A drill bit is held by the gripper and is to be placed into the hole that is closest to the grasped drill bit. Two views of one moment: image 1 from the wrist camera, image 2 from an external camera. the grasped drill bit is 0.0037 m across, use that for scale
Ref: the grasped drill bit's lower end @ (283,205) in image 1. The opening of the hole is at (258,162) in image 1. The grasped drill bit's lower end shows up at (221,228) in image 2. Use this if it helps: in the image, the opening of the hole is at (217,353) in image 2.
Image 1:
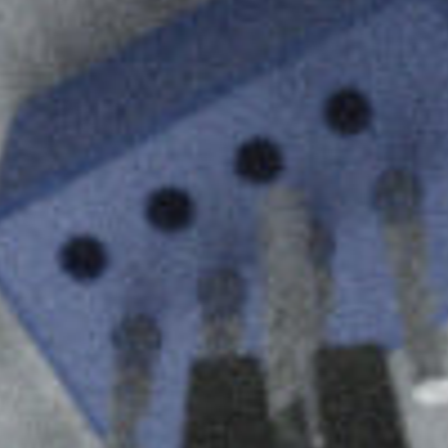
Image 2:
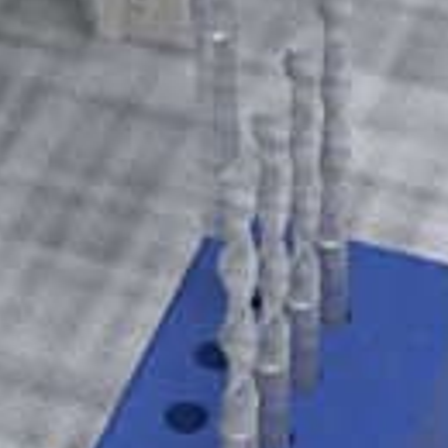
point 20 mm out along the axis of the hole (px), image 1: (261,234)
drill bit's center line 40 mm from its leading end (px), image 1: (293,393)
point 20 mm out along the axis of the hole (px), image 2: (214,212)
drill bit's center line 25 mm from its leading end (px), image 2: (217,37)
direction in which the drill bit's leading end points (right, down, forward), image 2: [0.04, 0.73, 0.68]
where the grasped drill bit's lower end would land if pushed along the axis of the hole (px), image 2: (223,338)
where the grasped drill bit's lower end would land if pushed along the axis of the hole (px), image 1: (279,149)

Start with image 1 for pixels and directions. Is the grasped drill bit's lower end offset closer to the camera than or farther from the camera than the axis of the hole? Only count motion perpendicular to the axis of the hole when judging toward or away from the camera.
closer

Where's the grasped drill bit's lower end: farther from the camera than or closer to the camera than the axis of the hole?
closer
